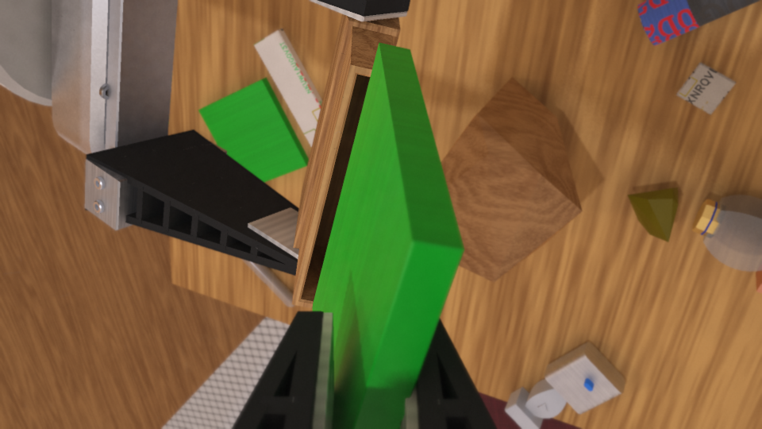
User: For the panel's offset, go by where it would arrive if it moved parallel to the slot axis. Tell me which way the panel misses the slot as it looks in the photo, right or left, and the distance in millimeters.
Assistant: Right, 3.3 millimeters
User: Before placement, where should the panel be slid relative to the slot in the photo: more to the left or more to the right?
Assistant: It should be slid more to the left.
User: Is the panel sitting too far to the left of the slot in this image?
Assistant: No
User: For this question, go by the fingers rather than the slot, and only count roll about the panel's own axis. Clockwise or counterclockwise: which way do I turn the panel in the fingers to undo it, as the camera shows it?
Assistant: counterclockwise
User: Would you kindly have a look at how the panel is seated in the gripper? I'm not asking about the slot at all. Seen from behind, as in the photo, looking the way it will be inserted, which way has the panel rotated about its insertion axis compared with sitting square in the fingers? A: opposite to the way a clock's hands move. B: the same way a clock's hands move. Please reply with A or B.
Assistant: B
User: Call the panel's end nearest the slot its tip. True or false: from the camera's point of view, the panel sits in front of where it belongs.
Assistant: True
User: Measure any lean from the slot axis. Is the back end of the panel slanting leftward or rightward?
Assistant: It slants rightward.
